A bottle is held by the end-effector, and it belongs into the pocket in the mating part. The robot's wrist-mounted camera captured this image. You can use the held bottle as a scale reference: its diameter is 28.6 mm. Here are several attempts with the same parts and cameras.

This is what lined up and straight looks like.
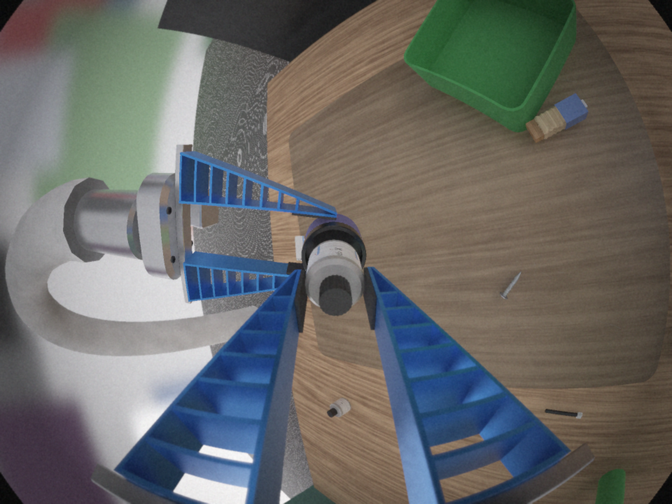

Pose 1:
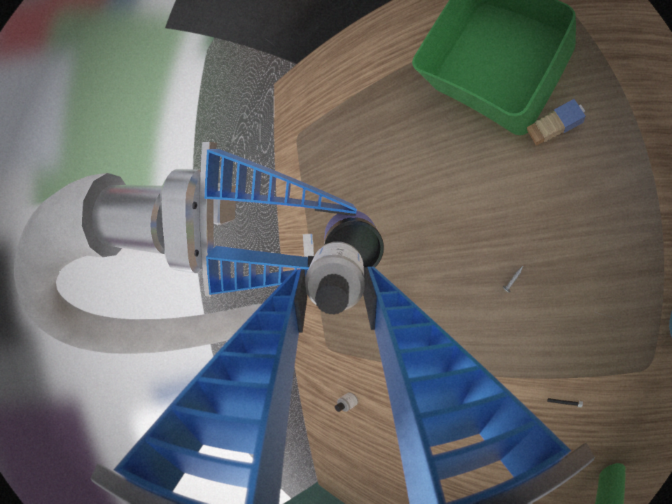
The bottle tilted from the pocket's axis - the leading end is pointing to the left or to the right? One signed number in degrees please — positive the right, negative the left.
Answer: 5.0
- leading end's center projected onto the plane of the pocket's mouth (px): (337, 251)
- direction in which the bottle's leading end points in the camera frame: [0.08, -0.32, 0.94]

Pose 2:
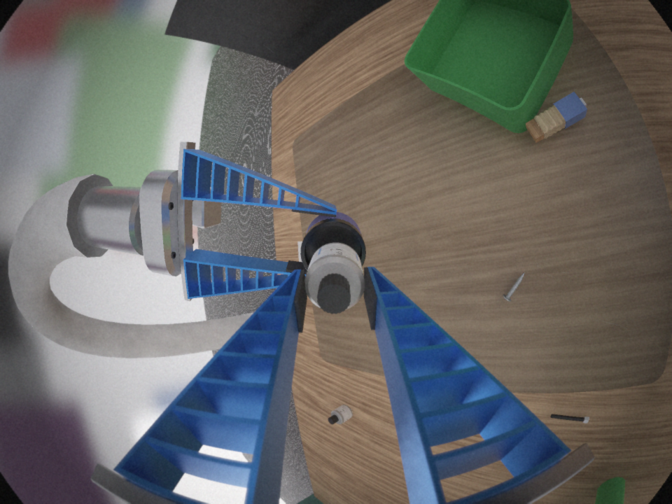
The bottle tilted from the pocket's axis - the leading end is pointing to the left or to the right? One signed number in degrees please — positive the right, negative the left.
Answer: 1.3
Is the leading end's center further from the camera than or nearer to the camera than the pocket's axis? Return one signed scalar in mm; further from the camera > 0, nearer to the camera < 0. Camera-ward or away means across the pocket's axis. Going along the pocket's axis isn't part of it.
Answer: 4.6
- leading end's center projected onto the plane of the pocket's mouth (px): (335, 261)
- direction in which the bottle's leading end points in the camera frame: [0.02, -0.30, 0.95]

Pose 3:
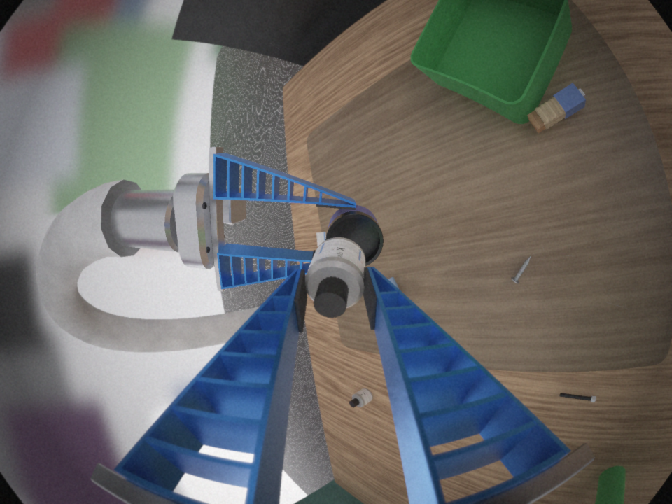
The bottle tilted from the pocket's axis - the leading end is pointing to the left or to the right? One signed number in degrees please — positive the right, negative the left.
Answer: 4.8
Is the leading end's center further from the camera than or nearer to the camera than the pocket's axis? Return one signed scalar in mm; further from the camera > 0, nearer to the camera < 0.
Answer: -0.7
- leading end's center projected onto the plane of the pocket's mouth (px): (341, 241)
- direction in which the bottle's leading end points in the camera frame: [0.12, -0.47, 0.88]

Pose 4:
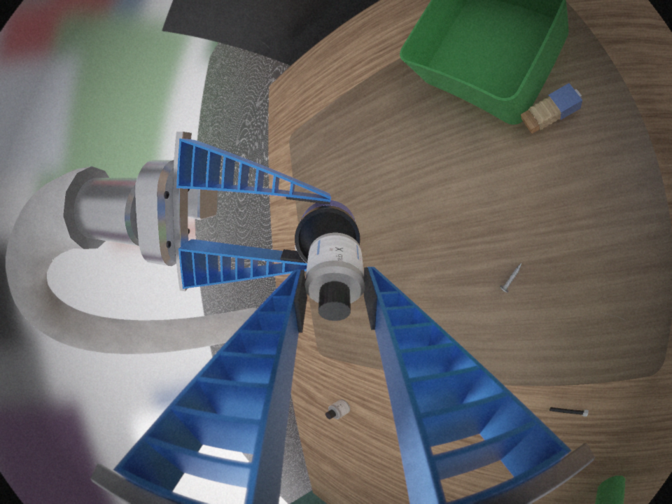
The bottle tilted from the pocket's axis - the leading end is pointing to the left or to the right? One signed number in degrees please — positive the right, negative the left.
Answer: 0.7
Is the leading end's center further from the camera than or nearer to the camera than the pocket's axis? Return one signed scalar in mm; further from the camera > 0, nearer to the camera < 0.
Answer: 2.7
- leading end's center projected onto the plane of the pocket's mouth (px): (335, 245)
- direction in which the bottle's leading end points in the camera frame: [0.01, -0.65, 0.76]

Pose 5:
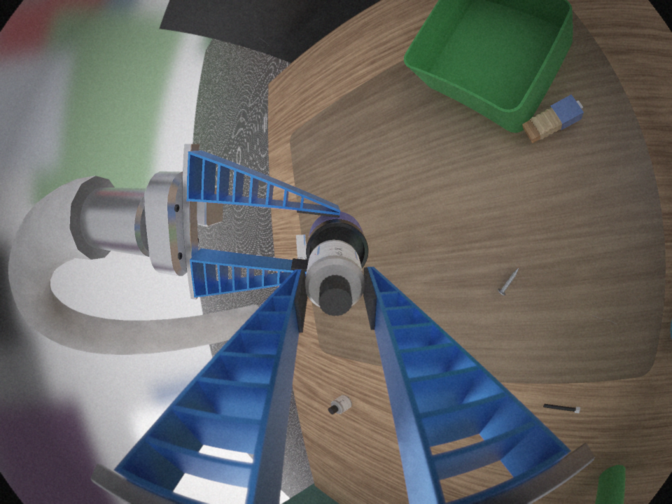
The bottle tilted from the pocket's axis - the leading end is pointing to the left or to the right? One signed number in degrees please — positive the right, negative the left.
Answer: 0.2
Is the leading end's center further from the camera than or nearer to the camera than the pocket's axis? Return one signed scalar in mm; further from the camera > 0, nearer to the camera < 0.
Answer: -0.1
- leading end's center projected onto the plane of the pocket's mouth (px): (333, 253)
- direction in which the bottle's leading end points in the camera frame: [-0.02, -0.38, 0.92]
